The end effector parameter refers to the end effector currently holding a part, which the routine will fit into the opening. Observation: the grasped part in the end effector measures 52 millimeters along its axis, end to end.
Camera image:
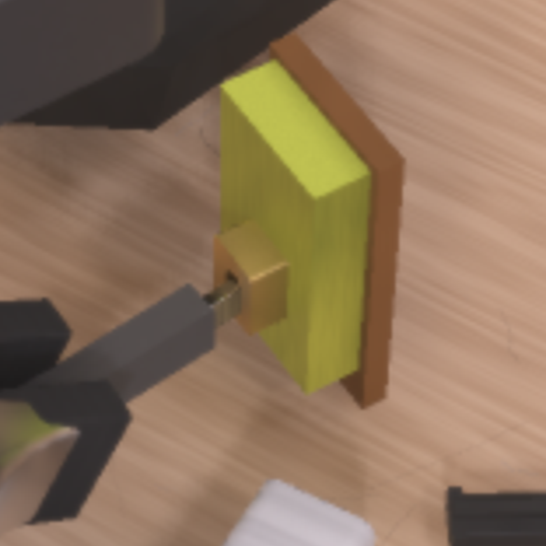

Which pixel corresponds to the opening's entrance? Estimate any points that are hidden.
(232, 286)
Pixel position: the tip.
(235, 294)
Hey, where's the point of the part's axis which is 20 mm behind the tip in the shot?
(117, 368)
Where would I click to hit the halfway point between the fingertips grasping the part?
(62, 407)
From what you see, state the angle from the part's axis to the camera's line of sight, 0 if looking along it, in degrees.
68°
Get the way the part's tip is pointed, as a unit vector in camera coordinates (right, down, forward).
[0.80, -0.48, 0.36]
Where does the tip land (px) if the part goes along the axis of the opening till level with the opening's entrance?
(237, 293)
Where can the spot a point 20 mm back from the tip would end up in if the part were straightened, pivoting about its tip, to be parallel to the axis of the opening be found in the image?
(107, 355)
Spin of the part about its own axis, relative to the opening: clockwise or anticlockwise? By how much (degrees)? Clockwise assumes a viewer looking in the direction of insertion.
Hard to tell from this view: somewhere between 10° clockwise and 28° anticlockwise. A closer look or another angle would help.
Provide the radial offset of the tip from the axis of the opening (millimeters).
1 mm
